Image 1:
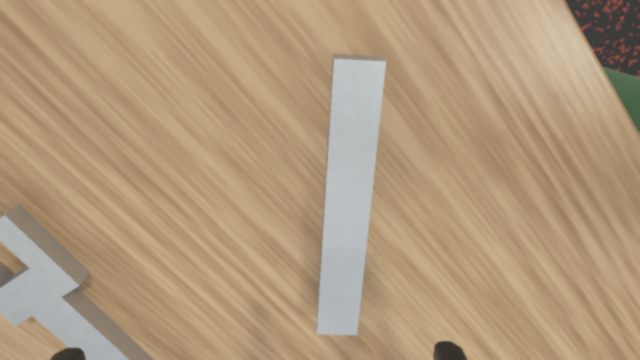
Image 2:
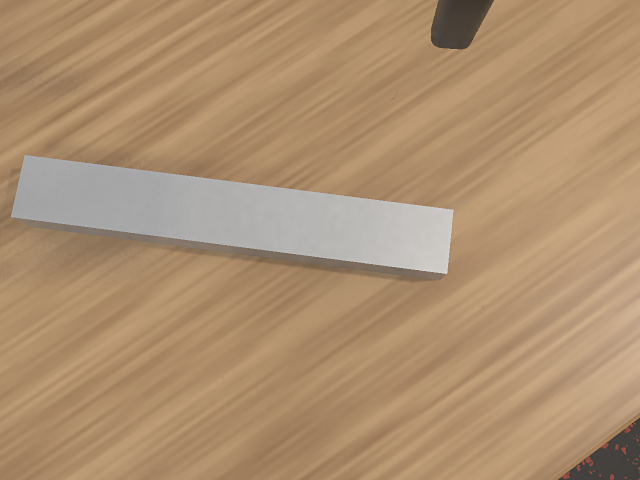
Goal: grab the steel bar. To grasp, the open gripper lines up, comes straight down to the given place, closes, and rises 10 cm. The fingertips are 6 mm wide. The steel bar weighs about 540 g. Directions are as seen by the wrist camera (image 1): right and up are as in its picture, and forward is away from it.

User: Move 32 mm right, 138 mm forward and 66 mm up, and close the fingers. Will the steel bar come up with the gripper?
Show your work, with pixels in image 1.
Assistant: Open fingertips: [297, 109] and [430, 108]
Their height above the table: 24 mm
Way in: clear.
Between the pads: nothing. They close 6 mm short of it.
Answer: No

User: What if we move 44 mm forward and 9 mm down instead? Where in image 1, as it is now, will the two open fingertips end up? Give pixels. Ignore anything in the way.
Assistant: [163, 329] and [393, 325]

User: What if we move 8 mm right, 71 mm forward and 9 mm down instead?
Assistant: [216, 303] and [406, 300]
